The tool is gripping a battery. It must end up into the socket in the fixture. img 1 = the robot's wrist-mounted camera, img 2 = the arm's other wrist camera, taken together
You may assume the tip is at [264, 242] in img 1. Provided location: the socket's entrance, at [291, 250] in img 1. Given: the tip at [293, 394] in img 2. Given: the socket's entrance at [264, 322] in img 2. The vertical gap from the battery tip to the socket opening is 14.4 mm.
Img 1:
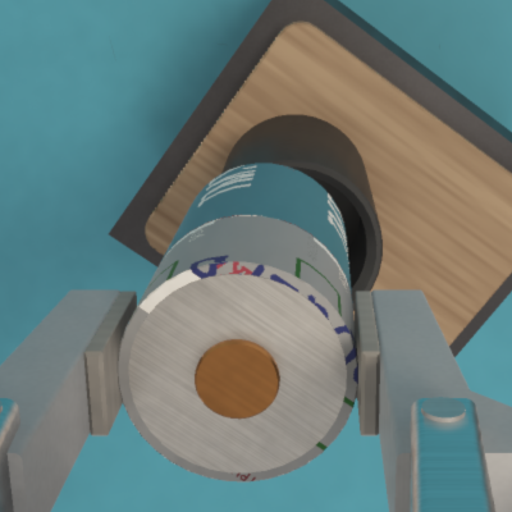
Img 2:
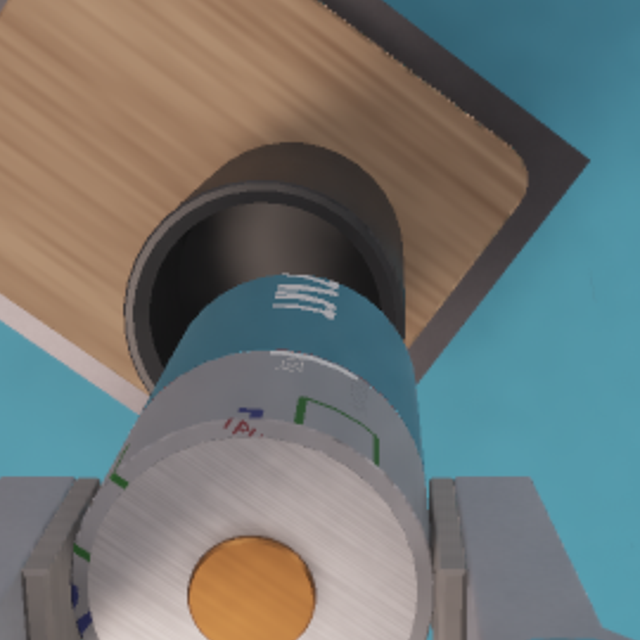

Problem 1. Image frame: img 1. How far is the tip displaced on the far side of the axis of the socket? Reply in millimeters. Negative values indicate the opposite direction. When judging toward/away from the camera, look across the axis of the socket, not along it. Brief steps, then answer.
Img 1: tip at [264, 242], socket at [291, 250]
Img 2: tip at [293, 394], socket at [264, 322]
Let g be the gap along the axis, d the offset away from img 1's camera, and s the offset to the right in img 1
s ≈ -5.7 mm
In img 1 it looks -1.3 mm out along the axis: 0.32 g + 0.94 d + 0.04 s = -1.3
In img 2 it looks 7.4 mm out along the axis: 0.24 g - 0.93 d + 0.28 s = 7.4
Solving: g = 14.3 mm, d = -6.0 mm
=> -6.0
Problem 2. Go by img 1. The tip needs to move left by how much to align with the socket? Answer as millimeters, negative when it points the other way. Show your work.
Tip at [264, 242], socket at [291, 250]
Gap along the axis ≈ 14.4 mm
Pushed straight in, it lands at [267, 221]
Its miss has a component of 26.2 px left
Scale that way ≈ 4.59 px/mm
Offset = 26.2 / 4.59 = 5.7 mm
=> -5.7
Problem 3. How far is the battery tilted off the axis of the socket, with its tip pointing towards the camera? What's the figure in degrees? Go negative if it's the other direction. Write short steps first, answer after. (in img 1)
If it were straight, the battery would be seen about 19° from end-on
It's seen about 18° from end-on
Its back end leans 19 - 18 = 1° closer to the camera, so its tip points farther from the camera
=> -1
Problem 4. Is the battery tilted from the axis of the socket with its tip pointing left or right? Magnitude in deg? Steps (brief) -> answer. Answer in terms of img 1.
Tip at [264, 242]
50 mm back along its center line: [244, 344]
If it were straight, that would be at [248, 349]
The difference has a component of 4.8 px left
At about 6.77 px/mm, that's 4.8 / 6.77 = 0.7 mm
Its back end leans asin(0.7 / 50) = 1° that way, so its tip points right
=> Right, 1°
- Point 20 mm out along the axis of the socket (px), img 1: [289, 283]
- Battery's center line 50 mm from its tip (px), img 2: [262, 544]
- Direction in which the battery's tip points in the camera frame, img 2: [0.00, -0.29, 0.96]
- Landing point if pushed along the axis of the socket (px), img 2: [300, 367]
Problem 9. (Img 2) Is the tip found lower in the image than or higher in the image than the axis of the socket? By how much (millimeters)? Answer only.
Lower, 6.6 mm
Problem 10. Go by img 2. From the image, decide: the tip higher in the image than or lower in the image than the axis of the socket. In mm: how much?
Lower, 6.6 mm
